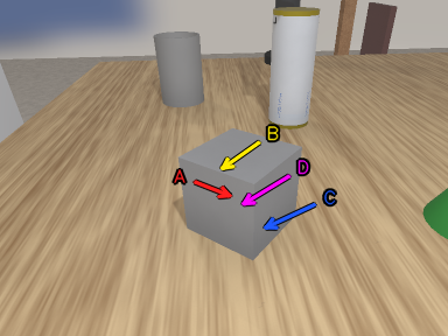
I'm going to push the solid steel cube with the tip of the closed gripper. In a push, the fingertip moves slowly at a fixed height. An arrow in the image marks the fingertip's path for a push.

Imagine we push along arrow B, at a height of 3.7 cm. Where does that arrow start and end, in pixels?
From (258, 142) to (222, 168)

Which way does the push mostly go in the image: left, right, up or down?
left

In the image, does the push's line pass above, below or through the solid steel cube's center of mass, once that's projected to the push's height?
Above it

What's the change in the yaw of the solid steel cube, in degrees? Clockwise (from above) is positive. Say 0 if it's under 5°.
-23
